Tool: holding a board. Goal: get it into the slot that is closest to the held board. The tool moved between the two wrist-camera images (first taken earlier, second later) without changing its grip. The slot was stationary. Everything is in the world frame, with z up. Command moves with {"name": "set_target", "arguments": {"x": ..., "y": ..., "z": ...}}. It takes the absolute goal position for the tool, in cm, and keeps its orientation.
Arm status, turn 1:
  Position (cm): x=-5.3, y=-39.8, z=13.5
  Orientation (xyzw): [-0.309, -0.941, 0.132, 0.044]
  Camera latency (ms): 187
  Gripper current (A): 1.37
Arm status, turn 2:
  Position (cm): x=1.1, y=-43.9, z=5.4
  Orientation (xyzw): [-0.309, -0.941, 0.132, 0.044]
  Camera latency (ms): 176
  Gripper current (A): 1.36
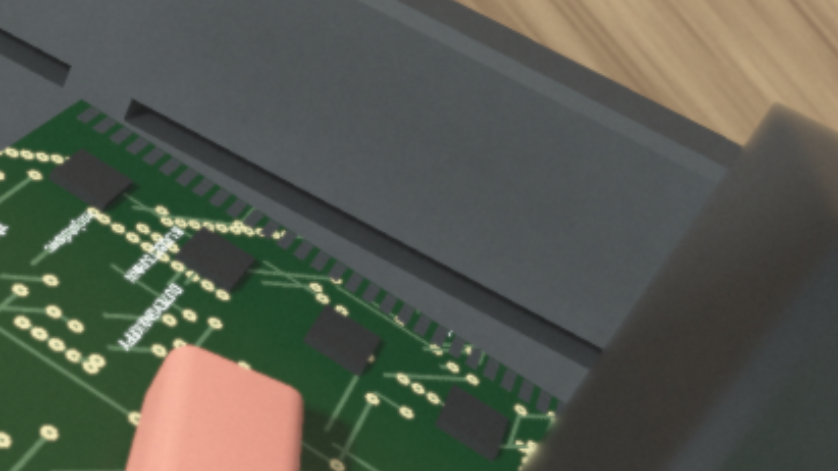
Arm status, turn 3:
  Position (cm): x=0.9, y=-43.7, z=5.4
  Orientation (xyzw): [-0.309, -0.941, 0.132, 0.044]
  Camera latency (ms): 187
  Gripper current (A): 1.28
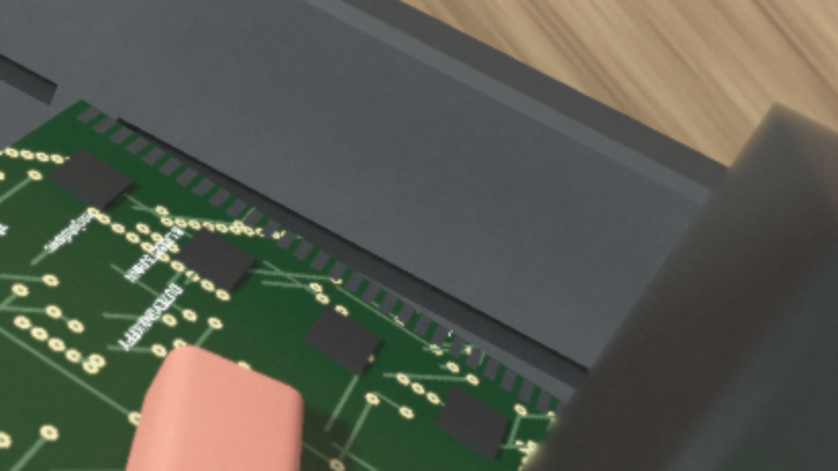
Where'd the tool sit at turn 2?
x=1.1, y=-43.9, z=5.4
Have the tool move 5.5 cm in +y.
{"name": "set_target", "arguments": {"x": 0.9, "y": -38.2, "z": 5.4}}
